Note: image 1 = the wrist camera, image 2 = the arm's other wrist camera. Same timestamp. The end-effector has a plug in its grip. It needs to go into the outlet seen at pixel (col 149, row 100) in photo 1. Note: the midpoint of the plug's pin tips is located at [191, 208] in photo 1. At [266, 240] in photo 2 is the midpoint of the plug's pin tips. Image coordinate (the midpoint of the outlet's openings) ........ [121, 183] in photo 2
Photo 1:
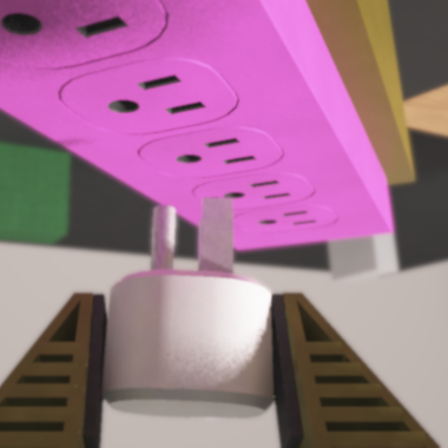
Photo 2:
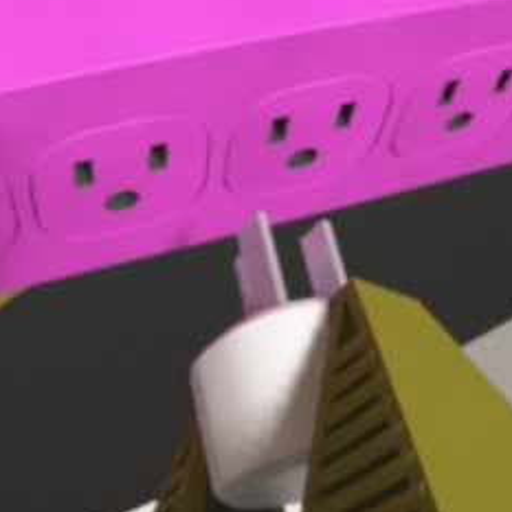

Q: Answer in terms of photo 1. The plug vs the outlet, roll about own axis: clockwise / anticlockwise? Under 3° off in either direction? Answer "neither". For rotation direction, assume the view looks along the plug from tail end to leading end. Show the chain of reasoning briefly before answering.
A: Across its leading end, its midline runs from [153, 207] to [229, 210]
Matched to the outlet, that would run from [157, 213] to [227, 203]
So it's rolled about 25° clockwise
Answer: clockwise
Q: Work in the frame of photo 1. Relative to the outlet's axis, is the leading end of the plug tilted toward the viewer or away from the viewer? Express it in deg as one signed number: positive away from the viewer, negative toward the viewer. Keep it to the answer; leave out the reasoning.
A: 7
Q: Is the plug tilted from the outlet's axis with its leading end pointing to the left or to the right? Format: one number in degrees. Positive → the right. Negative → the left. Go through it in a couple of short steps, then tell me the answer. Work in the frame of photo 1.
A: Leading end at [191, 208]
30 mm back along its center line: [188, 349]
If it were straight, that would be at [195, 352]
The difference has a component of 8.0 px to the left
At about 5.03 px/mm, that's 8.0 / 5.03 = 1.6 mm
Its tail end leans asin(1.6 / 30) = 3° that way, so its leading end points to the right
Answer: 3
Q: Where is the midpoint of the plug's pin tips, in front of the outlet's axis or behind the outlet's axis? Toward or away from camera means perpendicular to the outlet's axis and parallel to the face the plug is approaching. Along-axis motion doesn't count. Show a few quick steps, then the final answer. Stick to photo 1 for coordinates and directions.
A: Photo 1: leading end at [191, 208], outlet at [149, 100]
Photo 2: leading end at [266, 240], outlet at [121, 183]
Let g be the gap along the axis, d the offset away from photo 1's camera, and s the offset to the right in photo 1
s ≈ 8.3 mm
In photo 1 it looks 23.4 mm out along the axis: 0.9 g + 0.43 d - 0.02 s = 23.4
In photo 2 it looks 19.6 mm across the axis (right is positive): 0.84 d + 0.54 s = 19.6
Solving: g = 17.6 mm, d = 18.0 mm
Answer: behind
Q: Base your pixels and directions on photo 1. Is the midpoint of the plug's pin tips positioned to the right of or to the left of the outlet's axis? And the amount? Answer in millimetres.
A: 8.3 mm right
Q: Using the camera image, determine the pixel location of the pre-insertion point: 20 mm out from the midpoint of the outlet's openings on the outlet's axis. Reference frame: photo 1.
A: [150, 196]
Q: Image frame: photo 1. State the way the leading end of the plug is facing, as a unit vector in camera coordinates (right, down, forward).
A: [0.05, -0.89, 0.46]
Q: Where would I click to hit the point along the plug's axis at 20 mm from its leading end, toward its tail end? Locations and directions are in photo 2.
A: [293, 351]
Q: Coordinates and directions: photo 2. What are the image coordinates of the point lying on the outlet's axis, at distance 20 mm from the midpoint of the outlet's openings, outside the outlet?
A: [155, 284]
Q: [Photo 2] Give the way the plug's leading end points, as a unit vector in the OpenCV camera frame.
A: [-0.21, -0.83, 0.52]
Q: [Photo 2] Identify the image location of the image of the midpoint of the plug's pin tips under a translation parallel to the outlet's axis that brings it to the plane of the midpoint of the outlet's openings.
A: [231, 156]
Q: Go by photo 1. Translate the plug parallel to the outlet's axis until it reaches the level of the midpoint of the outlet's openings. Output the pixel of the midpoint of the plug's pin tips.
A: [189, 134]
